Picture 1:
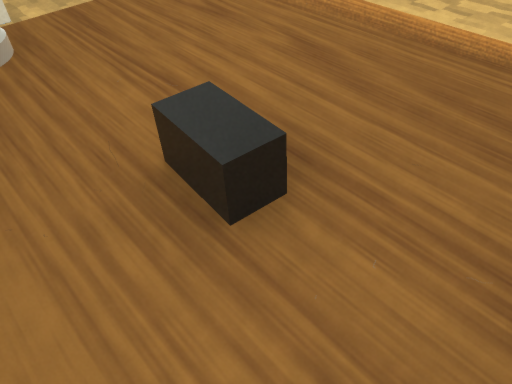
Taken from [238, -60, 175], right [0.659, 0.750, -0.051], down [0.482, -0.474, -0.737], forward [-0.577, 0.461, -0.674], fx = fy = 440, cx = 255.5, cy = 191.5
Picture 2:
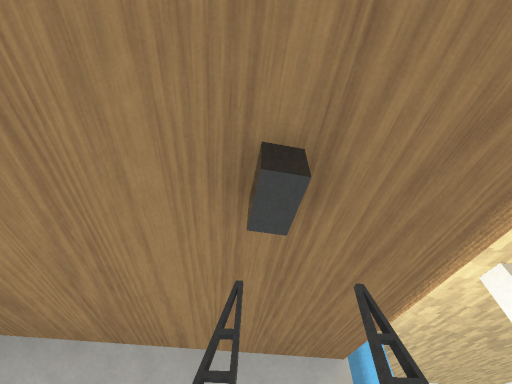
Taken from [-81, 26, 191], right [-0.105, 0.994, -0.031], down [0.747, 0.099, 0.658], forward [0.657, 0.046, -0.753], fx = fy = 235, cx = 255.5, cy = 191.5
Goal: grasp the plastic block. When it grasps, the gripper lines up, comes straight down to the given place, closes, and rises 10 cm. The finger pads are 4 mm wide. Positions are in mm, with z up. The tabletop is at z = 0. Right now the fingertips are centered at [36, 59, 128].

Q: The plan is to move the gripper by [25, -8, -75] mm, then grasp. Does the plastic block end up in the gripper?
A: No.

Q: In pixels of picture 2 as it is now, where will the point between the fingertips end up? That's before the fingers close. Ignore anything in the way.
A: [273, 212]
